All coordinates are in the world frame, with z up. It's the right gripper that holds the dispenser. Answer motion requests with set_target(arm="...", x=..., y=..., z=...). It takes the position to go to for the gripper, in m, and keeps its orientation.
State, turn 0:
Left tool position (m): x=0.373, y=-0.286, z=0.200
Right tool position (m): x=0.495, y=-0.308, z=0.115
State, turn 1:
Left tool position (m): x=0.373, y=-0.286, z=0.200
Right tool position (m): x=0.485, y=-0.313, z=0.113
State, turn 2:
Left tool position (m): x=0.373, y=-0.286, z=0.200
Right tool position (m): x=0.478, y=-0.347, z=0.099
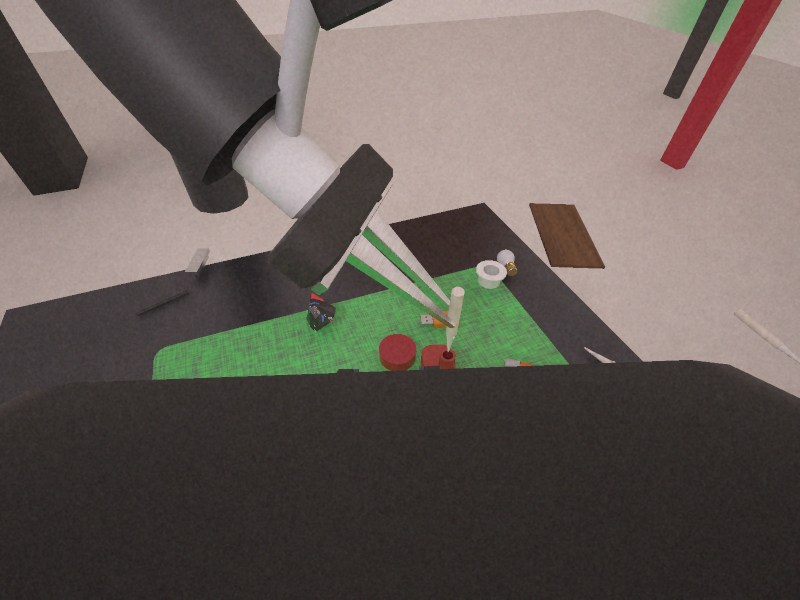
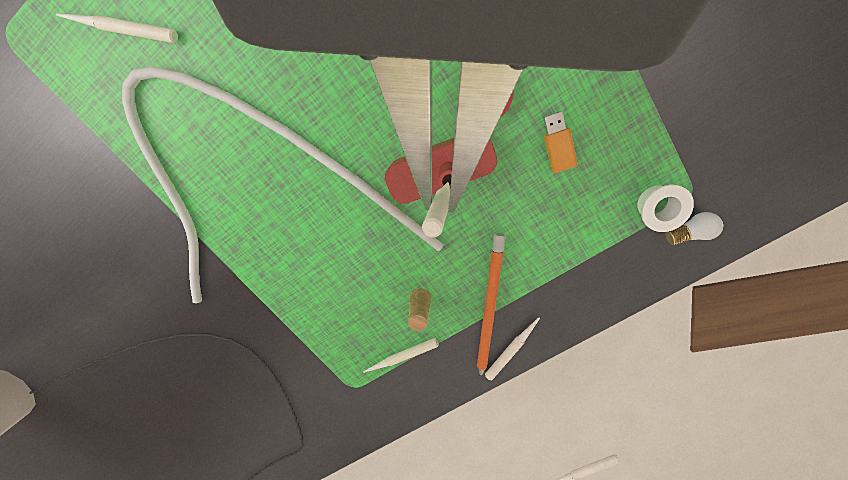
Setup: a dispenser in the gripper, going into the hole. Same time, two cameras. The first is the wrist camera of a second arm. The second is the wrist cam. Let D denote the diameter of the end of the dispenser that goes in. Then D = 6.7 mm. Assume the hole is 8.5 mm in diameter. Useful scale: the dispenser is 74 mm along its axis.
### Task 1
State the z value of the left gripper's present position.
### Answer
0.200
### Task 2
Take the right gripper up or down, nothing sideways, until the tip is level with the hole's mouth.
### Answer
set_target(arm="right", x=0.478, y=-0.347, z=0.092)
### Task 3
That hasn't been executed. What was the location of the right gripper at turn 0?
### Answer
x=0.495, y=-0.308, z=0.115
